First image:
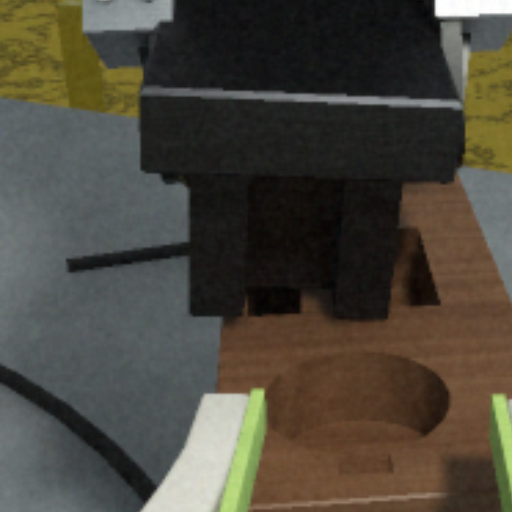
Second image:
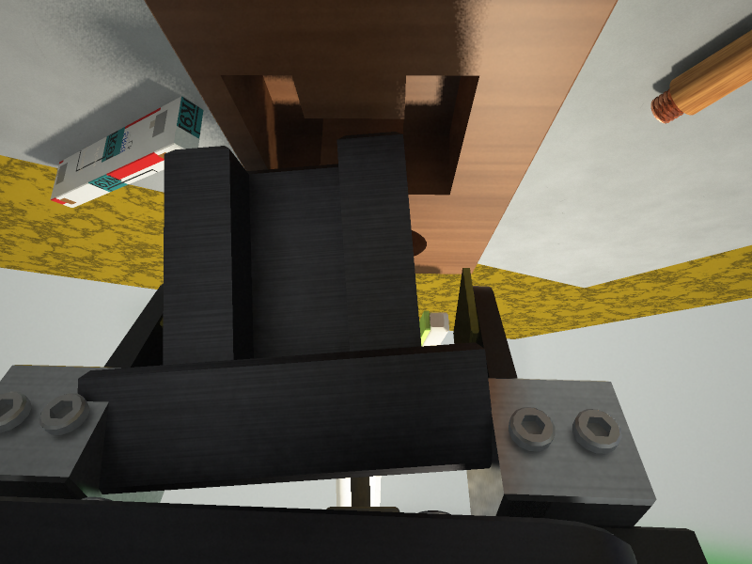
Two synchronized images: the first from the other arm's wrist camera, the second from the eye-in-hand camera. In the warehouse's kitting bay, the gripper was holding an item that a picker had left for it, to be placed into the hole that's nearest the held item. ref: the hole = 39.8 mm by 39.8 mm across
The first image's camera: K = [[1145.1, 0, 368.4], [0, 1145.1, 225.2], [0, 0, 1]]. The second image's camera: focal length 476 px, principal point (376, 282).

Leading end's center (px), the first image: (287, 268)
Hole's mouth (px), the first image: (339, 268)
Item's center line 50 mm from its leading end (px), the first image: (299, 48)
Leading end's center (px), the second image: (304, 182)
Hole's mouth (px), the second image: (358, 147)
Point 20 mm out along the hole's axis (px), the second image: (353, 244)
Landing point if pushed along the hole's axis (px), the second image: (305, 164)
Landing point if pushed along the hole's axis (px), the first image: (288, 285)
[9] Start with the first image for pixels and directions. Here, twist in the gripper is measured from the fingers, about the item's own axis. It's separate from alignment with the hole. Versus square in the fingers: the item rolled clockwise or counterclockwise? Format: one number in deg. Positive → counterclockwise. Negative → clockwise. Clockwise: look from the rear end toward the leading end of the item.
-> 0
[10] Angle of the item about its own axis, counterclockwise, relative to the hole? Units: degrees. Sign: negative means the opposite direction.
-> 0
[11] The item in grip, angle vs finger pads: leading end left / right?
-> Left
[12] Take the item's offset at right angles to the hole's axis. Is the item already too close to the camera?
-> Yes
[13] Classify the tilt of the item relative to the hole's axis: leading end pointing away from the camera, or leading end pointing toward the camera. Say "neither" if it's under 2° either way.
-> Away
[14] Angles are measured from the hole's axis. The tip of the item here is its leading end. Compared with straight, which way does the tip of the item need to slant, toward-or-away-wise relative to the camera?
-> Toward the camera
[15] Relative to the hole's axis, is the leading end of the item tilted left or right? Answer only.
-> Left
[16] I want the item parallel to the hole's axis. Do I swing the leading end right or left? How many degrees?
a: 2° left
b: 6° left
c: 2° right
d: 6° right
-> d
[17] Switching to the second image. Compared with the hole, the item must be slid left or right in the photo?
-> Right
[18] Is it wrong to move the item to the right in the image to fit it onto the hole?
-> No
